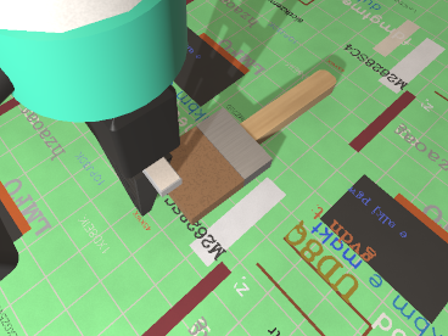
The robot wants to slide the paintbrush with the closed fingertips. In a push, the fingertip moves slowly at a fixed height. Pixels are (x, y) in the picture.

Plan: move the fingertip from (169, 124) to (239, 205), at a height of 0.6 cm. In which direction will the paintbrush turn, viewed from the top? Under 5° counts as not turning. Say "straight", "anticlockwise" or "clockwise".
anticlockwise
